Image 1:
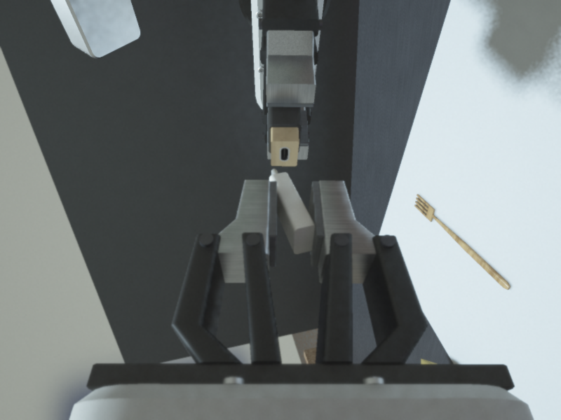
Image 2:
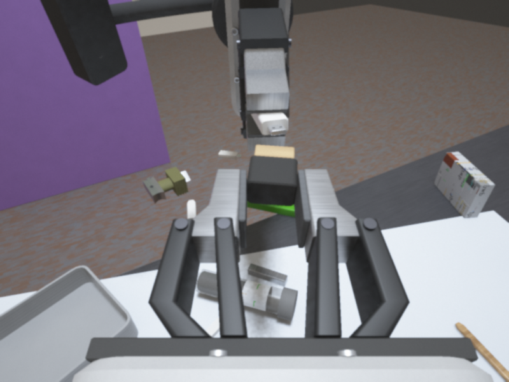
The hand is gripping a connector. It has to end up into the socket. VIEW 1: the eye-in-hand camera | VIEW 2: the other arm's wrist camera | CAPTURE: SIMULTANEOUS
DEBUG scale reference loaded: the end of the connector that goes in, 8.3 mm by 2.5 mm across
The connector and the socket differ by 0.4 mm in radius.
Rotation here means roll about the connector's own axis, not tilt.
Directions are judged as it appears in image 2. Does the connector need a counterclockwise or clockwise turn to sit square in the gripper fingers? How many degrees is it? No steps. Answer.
1 degree counterclockwise
